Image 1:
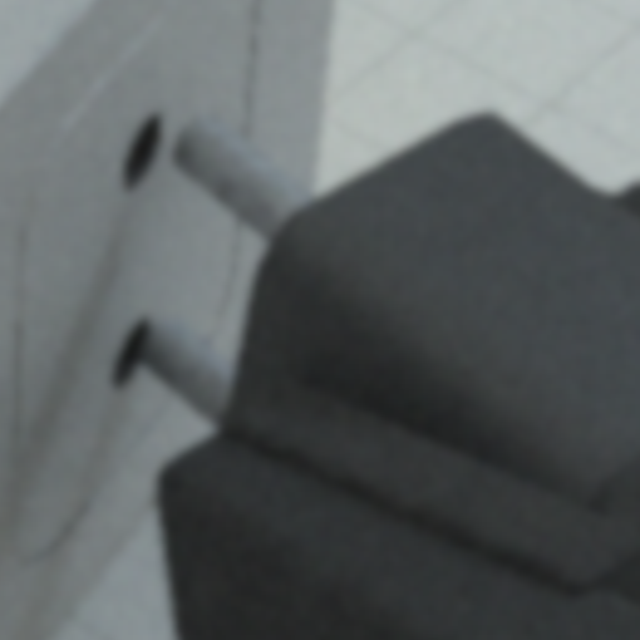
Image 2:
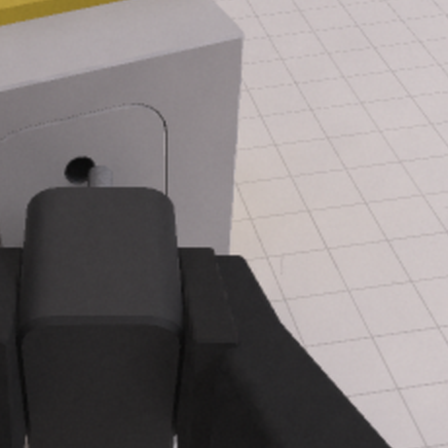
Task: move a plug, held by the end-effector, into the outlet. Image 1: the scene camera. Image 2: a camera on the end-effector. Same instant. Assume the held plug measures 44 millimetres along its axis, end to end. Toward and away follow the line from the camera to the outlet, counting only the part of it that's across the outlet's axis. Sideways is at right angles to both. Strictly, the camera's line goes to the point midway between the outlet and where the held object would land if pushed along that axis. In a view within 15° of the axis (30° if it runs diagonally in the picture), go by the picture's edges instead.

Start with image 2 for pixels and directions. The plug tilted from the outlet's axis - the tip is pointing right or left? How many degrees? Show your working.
Tip at [100, 214]
30 mm back along its center line: [100, 341]
If it were straight, that would be at [159, 324]
The difference has a component of 59.9 px left
At about 6.3 px/mm, that's 59.9 / 6.3 = 9.5 mm
Its back end leans asin(9.5 / 30) = 18° that way, so its tip points right
Answer: right, 18°
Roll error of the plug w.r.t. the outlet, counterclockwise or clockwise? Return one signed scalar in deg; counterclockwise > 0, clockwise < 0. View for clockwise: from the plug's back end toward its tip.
-3
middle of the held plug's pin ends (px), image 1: [173, 240]
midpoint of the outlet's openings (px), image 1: [137, 255]
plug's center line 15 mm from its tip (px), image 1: [325, 368]
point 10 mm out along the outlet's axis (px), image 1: [266, 309]
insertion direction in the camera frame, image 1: [-0.87, -0.36, 0.35]
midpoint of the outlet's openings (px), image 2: [83, 213]
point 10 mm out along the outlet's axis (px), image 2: [101, 246]
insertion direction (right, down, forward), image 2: [-0.31, -0.67, 0.67]
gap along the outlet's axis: 1.4 mm
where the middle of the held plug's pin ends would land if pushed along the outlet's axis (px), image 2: [98, 210]
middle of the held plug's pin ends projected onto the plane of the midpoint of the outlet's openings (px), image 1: [156, 233]
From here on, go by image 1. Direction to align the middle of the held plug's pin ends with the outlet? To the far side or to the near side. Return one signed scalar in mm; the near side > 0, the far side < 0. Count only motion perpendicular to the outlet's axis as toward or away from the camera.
2.0
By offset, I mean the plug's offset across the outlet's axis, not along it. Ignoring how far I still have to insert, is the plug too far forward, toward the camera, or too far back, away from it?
It's too far back.
